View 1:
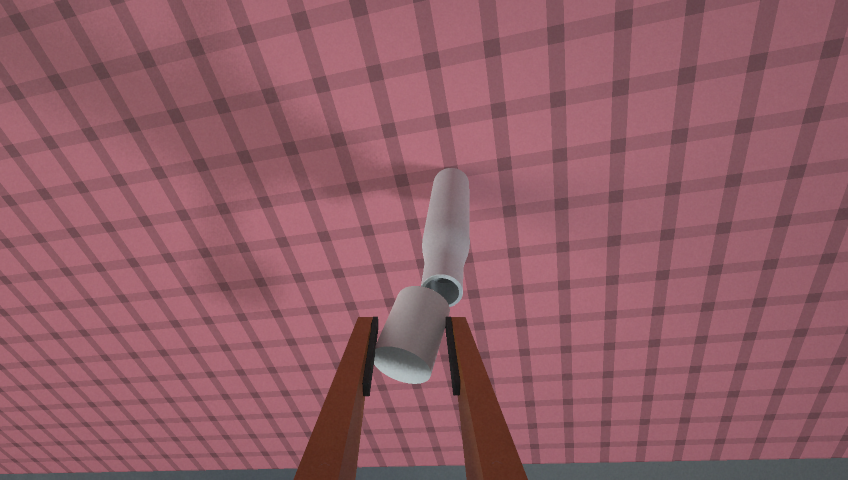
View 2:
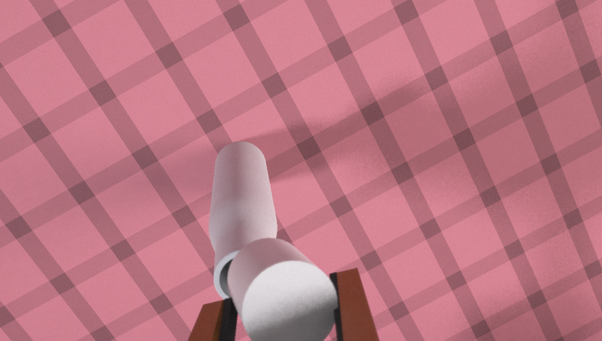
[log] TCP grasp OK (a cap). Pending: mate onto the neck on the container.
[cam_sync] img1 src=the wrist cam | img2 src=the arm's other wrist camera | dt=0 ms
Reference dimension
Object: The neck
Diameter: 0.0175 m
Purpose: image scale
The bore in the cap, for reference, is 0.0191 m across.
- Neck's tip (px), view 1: (441, 292)
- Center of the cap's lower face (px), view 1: (423, 304)
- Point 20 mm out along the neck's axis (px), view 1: (438, 326)
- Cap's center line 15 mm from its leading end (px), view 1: (412, 335)
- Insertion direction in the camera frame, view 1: [0.09, -0.51, 0.85]
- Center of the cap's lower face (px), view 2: (267, 277)
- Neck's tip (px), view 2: (245, 278)
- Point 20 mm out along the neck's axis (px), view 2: (246, 316)
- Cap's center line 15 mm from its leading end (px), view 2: (279, 293)
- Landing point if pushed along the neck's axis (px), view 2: (266, 266)
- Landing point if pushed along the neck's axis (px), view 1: (425, 294)

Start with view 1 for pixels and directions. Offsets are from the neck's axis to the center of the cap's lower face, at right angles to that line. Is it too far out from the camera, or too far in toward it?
Too far out from the camera, 2.1 mm.

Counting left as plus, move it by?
-6.6 mm

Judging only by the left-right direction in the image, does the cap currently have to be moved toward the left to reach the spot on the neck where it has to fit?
No

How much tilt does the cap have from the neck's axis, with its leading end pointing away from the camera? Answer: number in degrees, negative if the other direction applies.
-11

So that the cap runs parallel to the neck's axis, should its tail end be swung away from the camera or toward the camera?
Toward

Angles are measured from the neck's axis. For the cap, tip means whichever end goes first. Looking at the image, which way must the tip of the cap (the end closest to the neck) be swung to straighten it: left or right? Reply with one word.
left

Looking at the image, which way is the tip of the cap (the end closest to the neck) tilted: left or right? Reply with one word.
right

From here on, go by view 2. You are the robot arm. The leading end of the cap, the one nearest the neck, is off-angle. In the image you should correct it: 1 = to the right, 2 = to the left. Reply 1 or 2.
1

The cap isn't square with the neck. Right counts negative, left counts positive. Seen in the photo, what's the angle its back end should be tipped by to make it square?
8°
